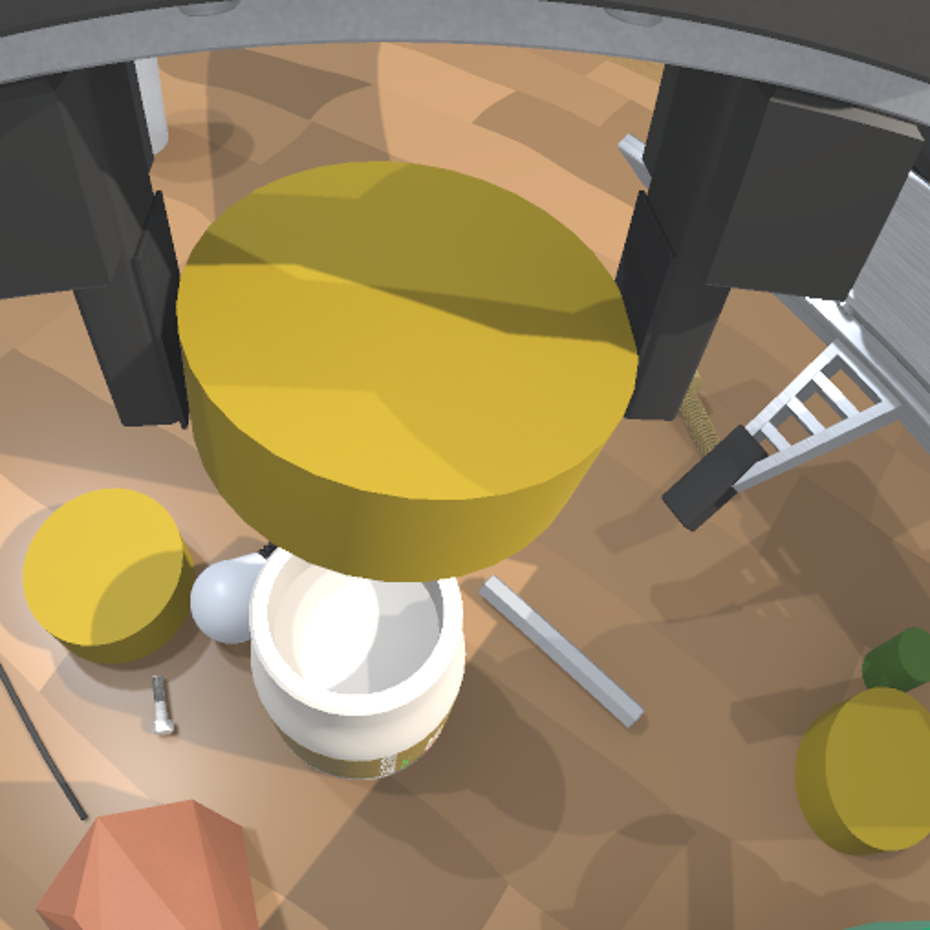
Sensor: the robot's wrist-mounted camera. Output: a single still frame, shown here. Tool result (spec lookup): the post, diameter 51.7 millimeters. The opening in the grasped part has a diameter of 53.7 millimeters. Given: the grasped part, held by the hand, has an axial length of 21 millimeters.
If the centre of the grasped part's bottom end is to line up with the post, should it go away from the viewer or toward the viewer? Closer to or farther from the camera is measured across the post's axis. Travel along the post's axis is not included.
toward
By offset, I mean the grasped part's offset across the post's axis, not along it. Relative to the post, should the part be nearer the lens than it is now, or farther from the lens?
Nearer
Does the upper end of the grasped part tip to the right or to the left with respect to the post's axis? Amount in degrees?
right, 6 deg
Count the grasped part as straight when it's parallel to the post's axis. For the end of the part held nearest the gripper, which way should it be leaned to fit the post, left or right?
left
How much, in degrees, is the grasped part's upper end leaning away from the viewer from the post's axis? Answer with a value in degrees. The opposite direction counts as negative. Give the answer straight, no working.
1
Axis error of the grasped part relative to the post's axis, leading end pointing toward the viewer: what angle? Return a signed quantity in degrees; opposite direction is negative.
1
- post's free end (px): [355, 609]
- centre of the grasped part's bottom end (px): [392, 400]
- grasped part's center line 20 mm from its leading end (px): [413, 305]
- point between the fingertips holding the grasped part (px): [401, 385]
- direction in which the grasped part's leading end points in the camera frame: [-0.11, 0.38, 0.92]
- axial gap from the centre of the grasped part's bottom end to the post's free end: 82 mm
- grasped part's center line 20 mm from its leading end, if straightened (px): [395, 306]
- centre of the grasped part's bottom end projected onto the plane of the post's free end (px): [383, 604]
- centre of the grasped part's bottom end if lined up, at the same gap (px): [345, 407]
